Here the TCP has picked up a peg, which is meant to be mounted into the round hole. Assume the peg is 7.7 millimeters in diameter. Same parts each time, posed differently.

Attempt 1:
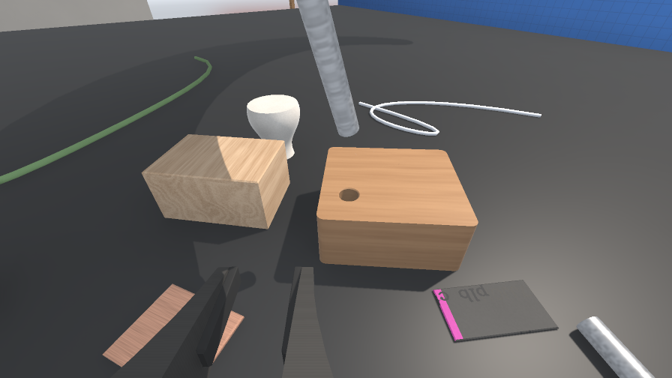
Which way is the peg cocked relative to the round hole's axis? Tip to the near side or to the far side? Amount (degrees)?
11° to the far side
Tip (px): [348, 129]
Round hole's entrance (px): [348, 194]
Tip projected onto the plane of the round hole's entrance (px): [347, 197]

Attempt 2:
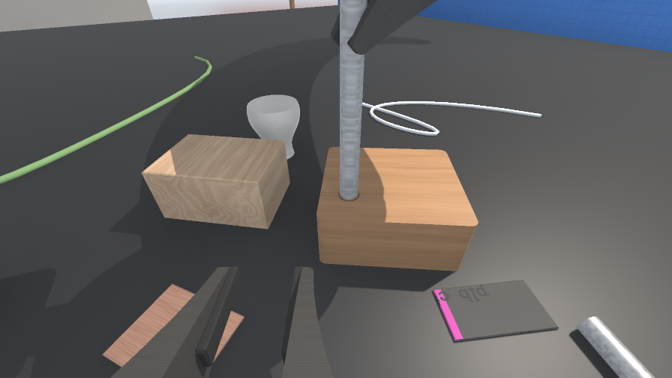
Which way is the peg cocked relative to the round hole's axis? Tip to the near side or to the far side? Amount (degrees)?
0°
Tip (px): [348, 194]
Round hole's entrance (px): [348, 194]
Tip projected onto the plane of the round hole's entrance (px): [348, 194]

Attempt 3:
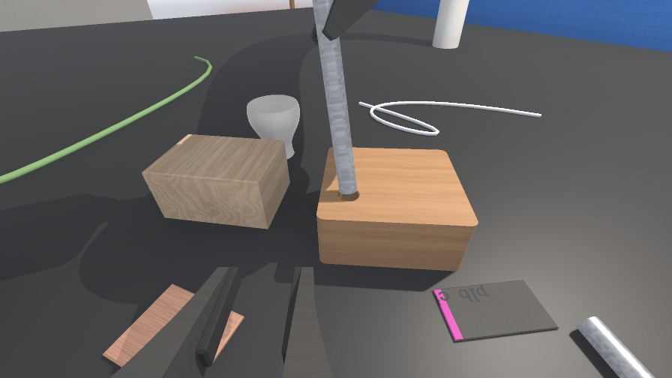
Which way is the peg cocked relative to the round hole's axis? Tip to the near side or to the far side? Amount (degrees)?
17° to the near side
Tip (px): [348, 190]
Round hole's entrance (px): [348, 194]
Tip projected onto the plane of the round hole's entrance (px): [348, 194]

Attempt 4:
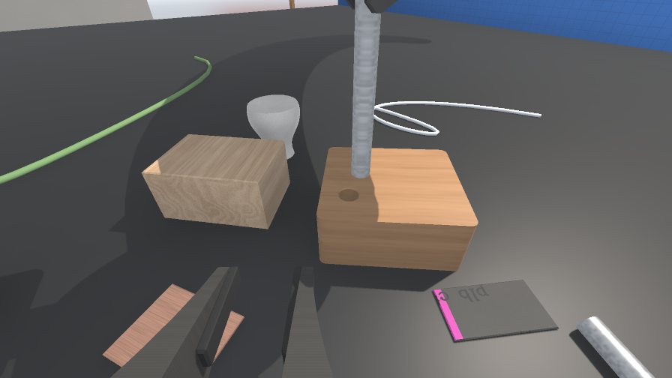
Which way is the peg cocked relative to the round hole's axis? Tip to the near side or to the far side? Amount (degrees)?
1° to the near side
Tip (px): [360, 172]
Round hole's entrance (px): [348, 194]
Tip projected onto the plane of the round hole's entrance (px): [359, 191]

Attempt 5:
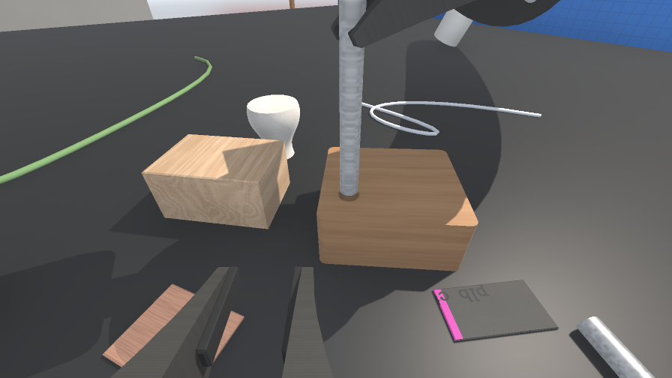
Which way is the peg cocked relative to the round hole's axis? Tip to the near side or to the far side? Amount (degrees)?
0°
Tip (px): [348, 190]
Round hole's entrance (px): [348, 194]
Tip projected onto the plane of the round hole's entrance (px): [348, 194]

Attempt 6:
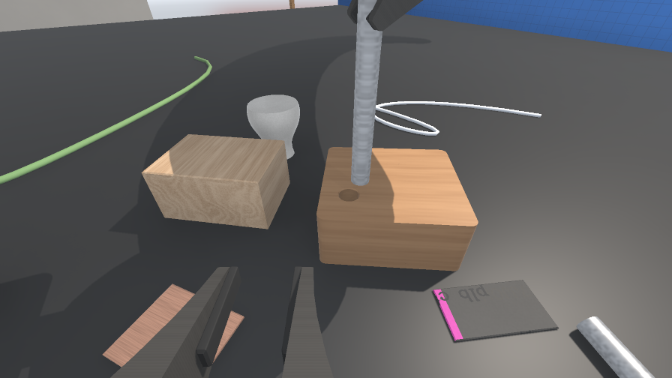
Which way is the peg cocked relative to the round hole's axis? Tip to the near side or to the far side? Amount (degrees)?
1° to the far side
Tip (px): [360, 180]
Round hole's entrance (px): [348, 194]
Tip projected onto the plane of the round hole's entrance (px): [359, 191]

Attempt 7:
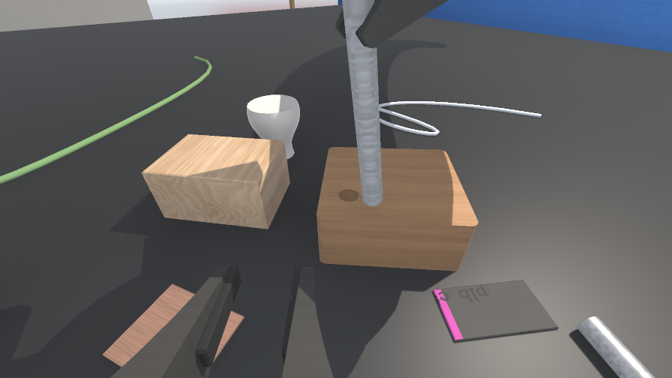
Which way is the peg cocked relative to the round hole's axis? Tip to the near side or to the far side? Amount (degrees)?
4° to the far side
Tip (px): [372, 199]
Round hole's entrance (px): [348, 194]
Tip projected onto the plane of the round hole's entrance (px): [371, 210]
